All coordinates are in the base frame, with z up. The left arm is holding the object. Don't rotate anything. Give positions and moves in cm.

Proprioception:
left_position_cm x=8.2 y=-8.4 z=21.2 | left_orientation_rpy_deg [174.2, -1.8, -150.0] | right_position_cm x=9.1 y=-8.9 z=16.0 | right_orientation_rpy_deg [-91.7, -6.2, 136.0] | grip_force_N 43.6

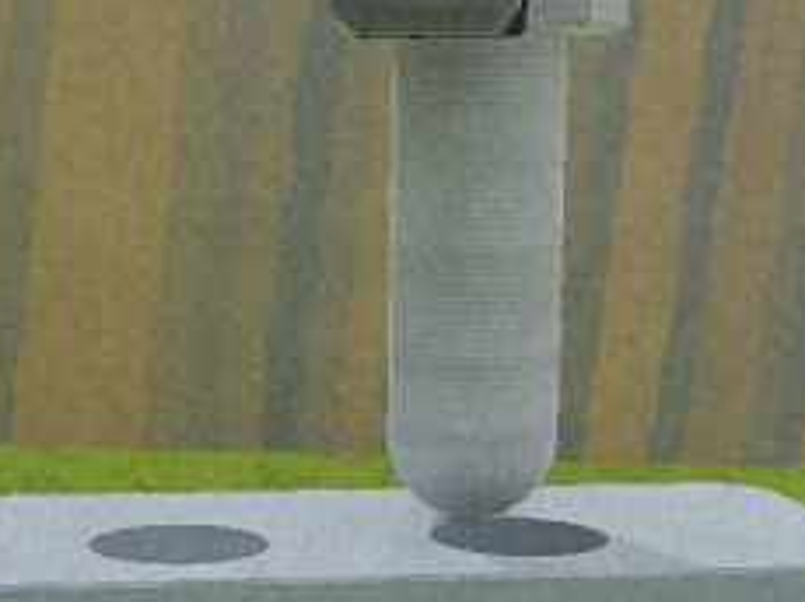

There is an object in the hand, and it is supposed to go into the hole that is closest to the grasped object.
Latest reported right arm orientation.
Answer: [-91.7, -6.2, 136.0]
